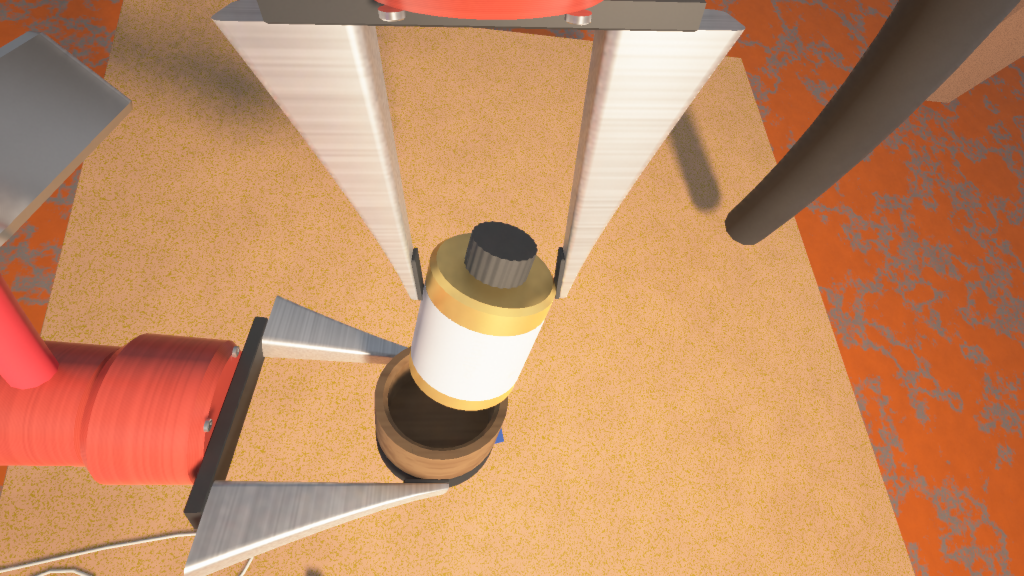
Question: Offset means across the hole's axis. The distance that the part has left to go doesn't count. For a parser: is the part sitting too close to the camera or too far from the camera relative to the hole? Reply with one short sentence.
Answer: It is too far from the camera.

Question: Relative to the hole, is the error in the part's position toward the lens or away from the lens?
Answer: Away from the lens

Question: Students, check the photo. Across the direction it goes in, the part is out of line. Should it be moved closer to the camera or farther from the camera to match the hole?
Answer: Closer

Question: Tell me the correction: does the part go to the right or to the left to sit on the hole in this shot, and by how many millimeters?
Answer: To the left, 6.3 millimeters

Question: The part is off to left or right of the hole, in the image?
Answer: Right

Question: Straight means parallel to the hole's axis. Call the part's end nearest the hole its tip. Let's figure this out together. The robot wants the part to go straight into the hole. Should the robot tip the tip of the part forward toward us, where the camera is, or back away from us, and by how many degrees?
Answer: Back away from us, 8.3 degrees.

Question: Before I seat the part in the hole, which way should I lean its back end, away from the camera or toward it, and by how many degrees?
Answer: Toward the camera, by 8.3 degrees.

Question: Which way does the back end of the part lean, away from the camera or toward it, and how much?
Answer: Away from the camera, 8.3 degrees.

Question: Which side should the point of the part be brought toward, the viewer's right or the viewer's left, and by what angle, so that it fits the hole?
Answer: The viewer's right, 4.1°
